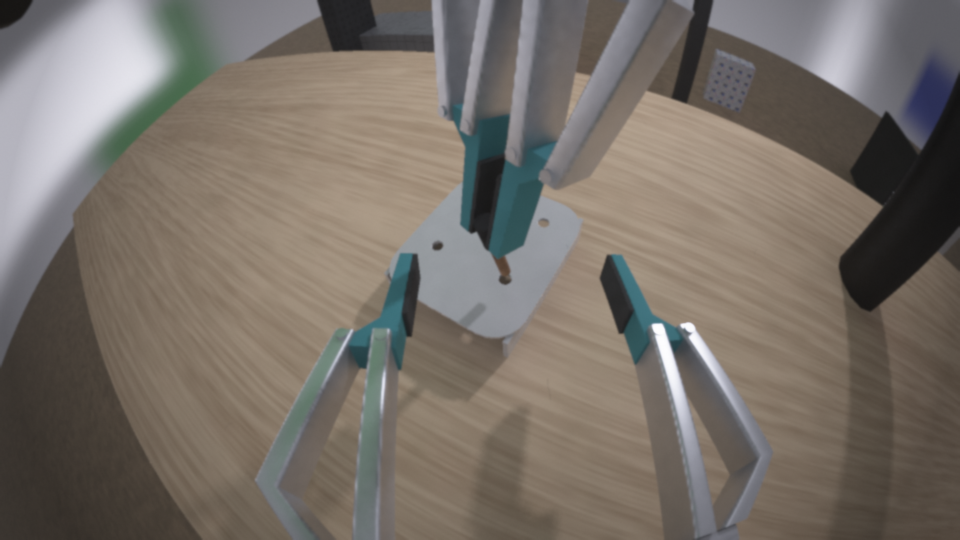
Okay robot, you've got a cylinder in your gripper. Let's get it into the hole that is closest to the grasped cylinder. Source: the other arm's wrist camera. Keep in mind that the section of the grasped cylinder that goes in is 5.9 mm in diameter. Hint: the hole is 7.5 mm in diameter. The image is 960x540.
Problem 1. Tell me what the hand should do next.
Tilt the cylinder's back end 9.3° to the right and 8.2° away from the viewer, pivoting on its lower end. Shift the cylinder 2.8 mm away from the viewer. Then push it straight in.
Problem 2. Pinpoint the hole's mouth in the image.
[505, 279]
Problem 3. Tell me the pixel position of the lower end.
[505, 271]
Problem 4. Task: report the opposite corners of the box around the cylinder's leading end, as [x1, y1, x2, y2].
[499, 266, 510, 276]
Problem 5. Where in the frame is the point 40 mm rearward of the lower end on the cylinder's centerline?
[488, 233]
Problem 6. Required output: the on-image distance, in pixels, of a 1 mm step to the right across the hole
1.8
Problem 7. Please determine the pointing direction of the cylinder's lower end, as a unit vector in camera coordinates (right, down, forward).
[0.24, 0.41, 0.88]
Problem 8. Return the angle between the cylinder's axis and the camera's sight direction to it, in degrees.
26.4°
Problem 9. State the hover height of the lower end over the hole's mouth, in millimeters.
12.4 mm
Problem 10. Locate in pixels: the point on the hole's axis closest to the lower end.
[504, 266]
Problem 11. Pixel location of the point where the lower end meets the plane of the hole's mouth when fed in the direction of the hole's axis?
[505, 283]
